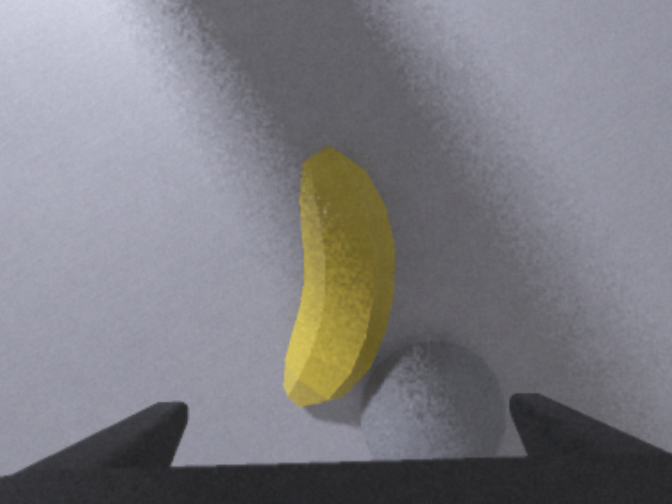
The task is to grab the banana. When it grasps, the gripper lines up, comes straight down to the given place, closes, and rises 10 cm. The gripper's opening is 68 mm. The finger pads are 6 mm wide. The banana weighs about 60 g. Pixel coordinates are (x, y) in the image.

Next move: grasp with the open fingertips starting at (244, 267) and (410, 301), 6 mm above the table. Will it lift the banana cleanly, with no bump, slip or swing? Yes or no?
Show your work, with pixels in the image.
Way in: clear.
The fingers overlap it by 25 mm from their tips.
Width at the pads: 34 mm
Once gripped, the pads press on it head-on.
Weight: about 60 g
Center of mass: (339, 285), 1 mm horizontally from the middle of where it's gripped
The pads can hold that.
Answer: Yes
